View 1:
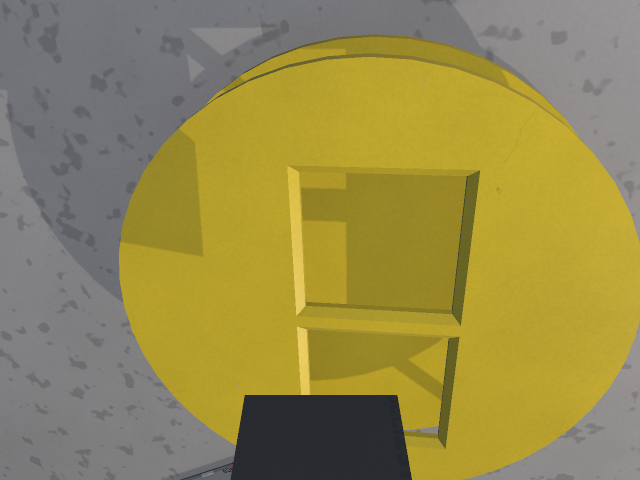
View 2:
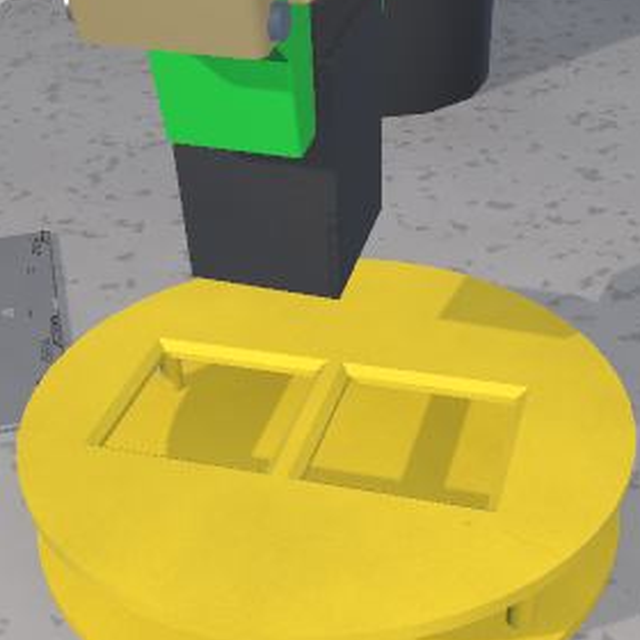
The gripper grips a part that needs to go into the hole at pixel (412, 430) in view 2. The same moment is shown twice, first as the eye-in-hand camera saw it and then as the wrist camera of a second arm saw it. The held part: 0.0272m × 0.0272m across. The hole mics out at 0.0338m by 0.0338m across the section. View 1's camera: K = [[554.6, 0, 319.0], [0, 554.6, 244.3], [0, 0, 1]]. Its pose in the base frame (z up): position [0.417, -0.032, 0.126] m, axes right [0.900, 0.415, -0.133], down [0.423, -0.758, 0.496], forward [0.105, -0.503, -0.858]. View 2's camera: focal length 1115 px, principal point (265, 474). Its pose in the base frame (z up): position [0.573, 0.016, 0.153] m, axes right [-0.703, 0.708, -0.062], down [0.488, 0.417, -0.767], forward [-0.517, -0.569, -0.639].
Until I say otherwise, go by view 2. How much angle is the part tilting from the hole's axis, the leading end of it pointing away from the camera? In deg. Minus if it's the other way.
8
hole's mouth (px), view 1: (379, 250)
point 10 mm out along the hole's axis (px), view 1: (377, 275)
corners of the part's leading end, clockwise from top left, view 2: (244, 192), (381, 210), (339, 300), (192, 277)
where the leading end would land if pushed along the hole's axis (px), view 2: (296, 385)
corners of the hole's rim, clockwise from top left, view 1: (297, 174), (468, 179), (452, 318), (304, 309)
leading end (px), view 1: (321, 448)
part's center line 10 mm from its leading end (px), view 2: (285, 196)
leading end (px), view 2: (289, 243)
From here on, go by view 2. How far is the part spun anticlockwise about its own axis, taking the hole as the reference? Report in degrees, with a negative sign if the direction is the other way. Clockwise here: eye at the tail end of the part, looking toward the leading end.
-1
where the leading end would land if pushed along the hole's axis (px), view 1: (338, 341)
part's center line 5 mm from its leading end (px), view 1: (321, 470)
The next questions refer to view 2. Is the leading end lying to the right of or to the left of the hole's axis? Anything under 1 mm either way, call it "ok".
left
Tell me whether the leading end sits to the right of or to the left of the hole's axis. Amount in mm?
left, 22 mm
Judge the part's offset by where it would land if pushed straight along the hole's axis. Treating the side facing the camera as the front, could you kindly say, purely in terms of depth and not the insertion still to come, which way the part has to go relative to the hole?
Toward the front
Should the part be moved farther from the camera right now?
No
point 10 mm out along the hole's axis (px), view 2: (413, 387)
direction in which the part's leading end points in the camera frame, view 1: [0.00, -0.47, 0.88]
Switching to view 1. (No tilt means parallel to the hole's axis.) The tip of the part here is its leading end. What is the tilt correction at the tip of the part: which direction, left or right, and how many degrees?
Right, 7°
